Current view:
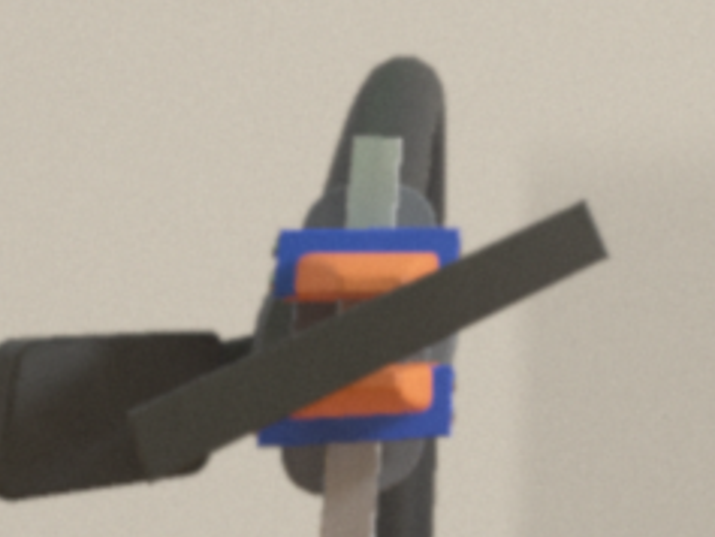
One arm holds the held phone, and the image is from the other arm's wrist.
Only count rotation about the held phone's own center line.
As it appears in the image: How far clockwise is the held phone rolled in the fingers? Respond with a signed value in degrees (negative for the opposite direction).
-24.2
